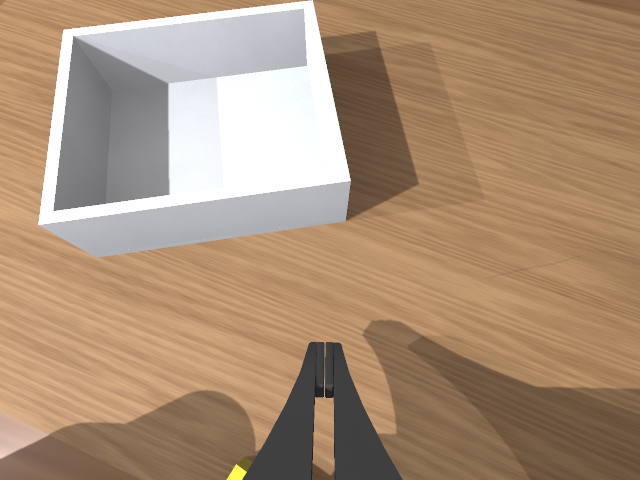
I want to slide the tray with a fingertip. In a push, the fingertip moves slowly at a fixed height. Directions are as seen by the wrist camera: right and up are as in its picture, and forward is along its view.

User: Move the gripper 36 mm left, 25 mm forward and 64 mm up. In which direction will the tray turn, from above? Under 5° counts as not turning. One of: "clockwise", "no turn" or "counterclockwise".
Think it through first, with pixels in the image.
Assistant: The push goes from (325, 347) to (223, 149).
In the image, it goes mostly up.
The center of mass is at (209, 133). Projected to the push's height, it's at (202, 118).
The push's line passes through the center of mass.
Pushing up, through the center of mass, slides it with almost no turn.
Answer: no turn

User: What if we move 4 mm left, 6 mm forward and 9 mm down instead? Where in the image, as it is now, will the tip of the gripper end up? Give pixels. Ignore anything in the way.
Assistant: (310, 369)
